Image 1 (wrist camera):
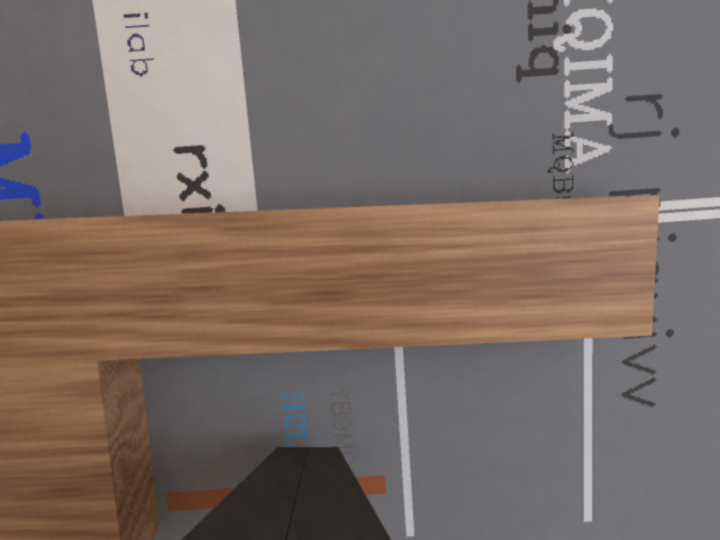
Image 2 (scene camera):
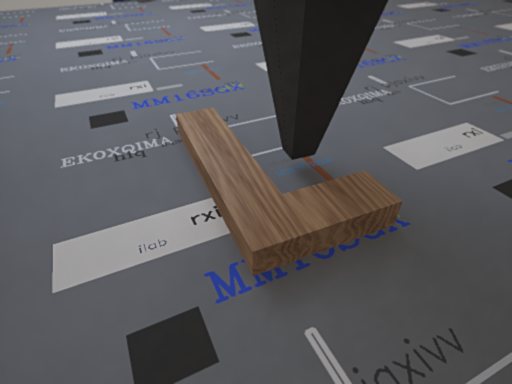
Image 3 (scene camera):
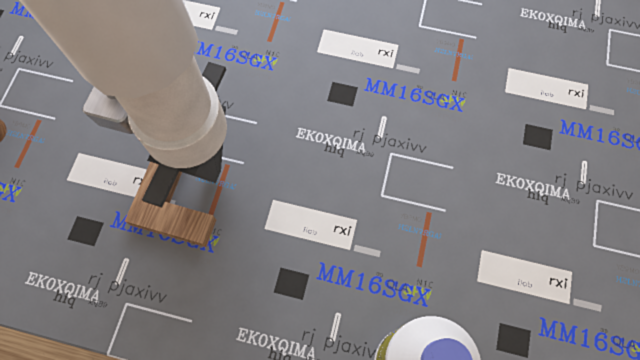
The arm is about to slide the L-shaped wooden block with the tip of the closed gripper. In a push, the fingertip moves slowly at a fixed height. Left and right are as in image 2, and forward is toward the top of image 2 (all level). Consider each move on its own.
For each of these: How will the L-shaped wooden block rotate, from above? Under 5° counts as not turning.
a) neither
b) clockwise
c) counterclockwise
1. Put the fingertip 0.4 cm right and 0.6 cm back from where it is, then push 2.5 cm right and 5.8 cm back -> b
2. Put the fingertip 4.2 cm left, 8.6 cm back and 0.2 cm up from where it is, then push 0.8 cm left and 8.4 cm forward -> b
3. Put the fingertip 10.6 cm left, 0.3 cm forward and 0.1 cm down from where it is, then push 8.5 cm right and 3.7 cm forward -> b
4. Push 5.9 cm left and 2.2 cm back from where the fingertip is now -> c
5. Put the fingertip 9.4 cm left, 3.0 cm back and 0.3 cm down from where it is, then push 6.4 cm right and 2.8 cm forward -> b
